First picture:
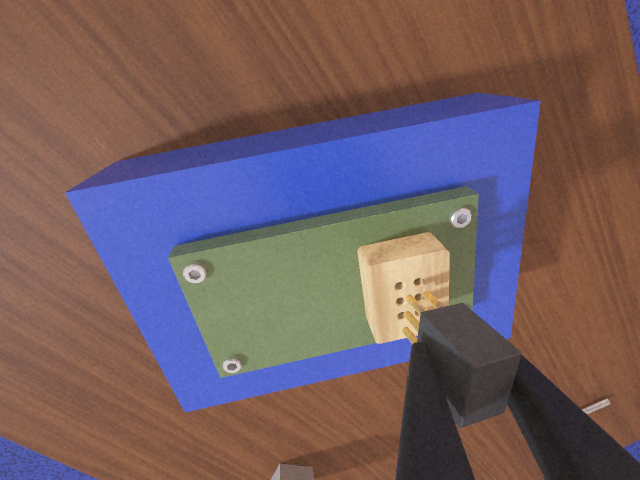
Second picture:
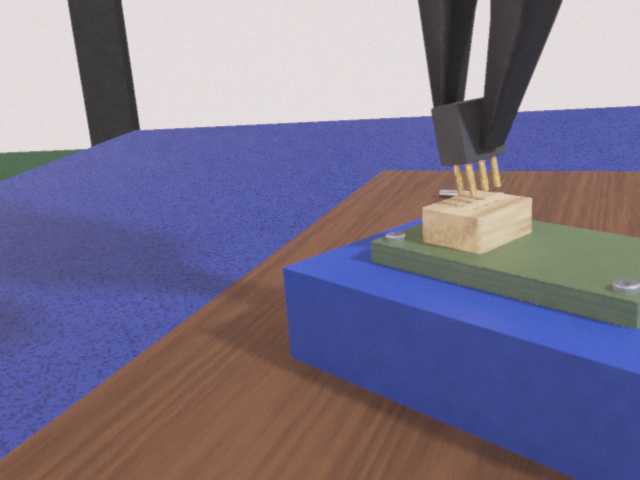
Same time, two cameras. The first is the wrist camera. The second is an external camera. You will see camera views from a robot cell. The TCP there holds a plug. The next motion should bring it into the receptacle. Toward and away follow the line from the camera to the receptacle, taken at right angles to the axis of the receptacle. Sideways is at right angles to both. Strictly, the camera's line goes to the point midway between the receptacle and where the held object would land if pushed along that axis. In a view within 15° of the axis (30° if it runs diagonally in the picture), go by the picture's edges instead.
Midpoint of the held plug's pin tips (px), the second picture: [479, 190]

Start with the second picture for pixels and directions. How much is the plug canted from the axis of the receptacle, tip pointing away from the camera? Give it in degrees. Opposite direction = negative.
-6

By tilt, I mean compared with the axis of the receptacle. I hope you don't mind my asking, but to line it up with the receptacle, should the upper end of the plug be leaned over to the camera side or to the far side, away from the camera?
Camera side
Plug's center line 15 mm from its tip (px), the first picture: [452, 351]
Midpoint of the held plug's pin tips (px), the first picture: [415, 312]
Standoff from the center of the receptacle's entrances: 3.6 mm
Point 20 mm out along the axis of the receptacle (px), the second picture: [476, 136]
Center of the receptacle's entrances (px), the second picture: [477, 203]
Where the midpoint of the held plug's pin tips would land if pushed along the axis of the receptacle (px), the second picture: [479, 202]
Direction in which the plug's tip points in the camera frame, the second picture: [0.21, 0.96, 0.16]
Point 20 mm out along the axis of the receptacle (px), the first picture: [443, 355]

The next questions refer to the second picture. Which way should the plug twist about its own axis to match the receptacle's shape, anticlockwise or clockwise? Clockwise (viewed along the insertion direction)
Anticlockwise
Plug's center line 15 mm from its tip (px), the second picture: [470, 141]
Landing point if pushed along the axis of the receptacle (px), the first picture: [410, 303]
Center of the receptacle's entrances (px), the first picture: [410, 299]

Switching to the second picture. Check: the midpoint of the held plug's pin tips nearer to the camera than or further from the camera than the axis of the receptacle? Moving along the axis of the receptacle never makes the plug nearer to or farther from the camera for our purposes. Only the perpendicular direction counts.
Further

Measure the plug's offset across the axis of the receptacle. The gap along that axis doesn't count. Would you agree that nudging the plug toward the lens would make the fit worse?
No

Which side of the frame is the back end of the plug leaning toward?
Left

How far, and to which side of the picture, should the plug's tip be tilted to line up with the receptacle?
9° to the left

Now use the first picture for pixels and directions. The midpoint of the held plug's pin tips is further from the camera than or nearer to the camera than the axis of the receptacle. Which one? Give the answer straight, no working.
Further
